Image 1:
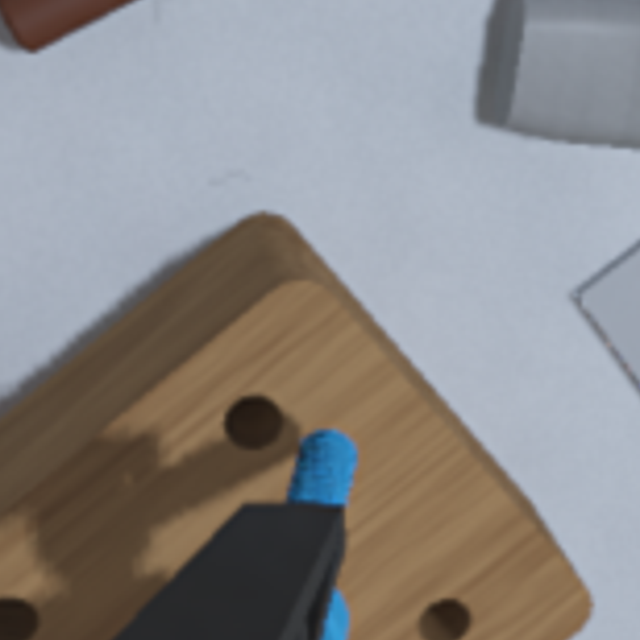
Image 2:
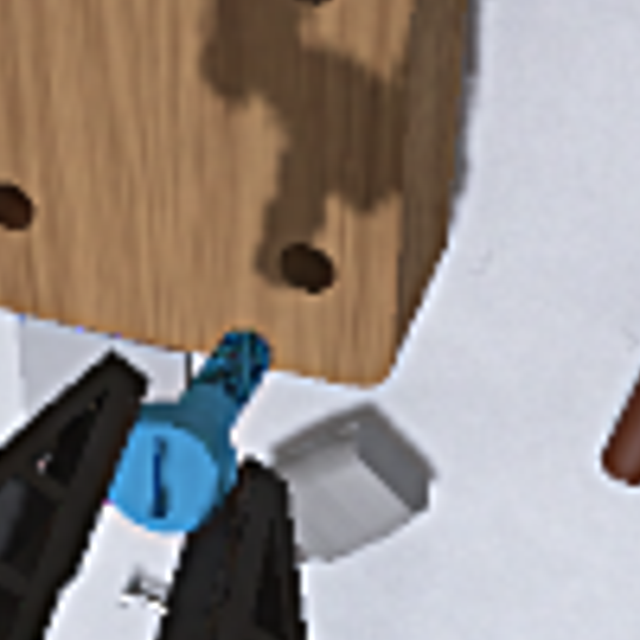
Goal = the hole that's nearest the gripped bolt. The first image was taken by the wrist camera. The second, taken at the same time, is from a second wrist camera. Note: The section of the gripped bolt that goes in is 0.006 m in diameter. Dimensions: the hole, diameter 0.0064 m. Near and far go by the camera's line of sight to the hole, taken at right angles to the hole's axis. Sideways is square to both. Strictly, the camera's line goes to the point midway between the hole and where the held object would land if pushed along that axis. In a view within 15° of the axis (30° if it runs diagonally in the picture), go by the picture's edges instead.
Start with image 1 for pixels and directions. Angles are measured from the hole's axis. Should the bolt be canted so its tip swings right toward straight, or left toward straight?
Left

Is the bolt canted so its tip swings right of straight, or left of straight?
Right
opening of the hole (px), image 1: (253, 422)
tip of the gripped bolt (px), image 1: (328, 452)
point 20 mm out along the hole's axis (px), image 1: (285, 505)
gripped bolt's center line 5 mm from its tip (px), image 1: (321, 479)
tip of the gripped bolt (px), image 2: (245, 354)
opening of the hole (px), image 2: (306, 268)
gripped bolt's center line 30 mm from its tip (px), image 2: (167, 469)
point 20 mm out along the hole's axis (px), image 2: (242, 387)
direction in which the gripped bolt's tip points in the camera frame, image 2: [0.16, -0.39, 0.91]
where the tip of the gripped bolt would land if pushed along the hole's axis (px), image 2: (275, 299)
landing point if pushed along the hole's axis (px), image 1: (312, 415)

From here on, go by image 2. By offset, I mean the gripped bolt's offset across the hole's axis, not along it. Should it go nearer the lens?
Yes
